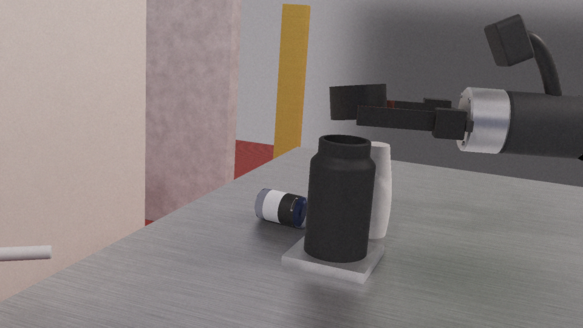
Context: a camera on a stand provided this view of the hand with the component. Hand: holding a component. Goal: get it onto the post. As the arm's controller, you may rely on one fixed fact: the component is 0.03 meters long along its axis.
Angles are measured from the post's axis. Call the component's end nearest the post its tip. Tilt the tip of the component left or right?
Left

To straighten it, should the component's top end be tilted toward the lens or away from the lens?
Toward the lens, 7 degrees.

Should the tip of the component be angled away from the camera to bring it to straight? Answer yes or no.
yes

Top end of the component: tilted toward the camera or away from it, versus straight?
Away

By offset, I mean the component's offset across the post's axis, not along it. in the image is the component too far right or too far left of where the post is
too far right

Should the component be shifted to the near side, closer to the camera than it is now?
Yes
